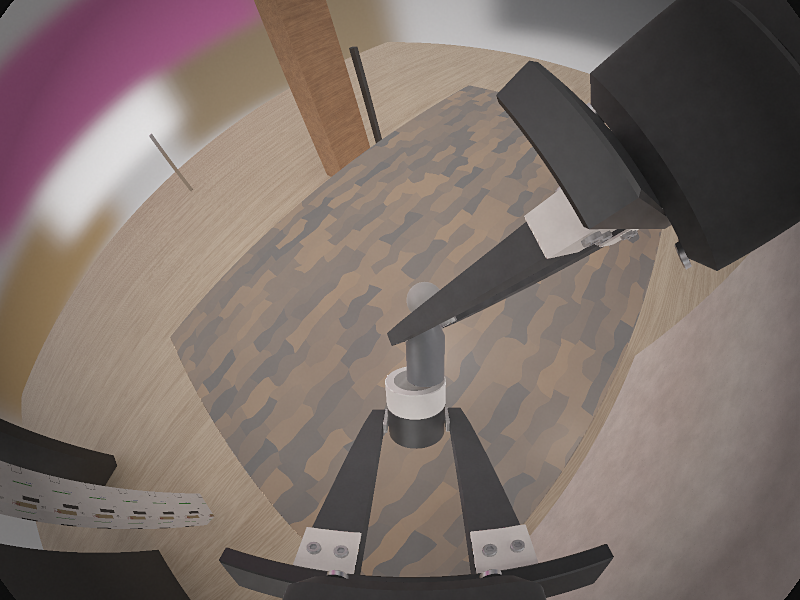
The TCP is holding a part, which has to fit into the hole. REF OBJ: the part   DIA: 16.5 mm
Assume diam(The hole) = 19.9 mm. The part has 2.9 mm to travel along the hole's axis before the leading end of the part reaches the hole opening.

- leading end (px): (425, 378)
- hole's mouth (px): (415, 379)
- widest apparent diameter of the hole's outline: 43 px
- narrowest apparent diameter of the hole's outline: 22 px
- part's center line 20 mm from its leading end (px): (425, 336)
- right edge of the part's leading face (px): (443, 378)
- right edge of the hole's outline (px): (437, 378)
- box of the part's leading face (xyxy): [408, 370, 443, 387]
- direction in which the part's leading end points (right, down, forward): [0.04, 0.97, 0.23]
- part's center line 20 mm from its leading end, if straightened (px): (424, 336)
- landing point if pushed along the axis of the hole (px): (425, 384)
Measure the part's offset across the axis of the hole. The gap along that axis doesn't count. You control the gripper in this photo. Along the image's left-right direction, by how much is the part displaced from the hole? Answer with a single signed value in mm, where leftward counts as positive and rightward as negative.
-4.5 mm
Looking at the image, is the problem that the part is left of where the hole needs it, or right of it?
It's right of it.
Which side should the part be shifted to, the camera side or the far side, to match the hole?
The far side, 4.4 mm.
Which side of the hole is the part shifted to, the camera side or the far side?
The camera side, 4.4 mm.
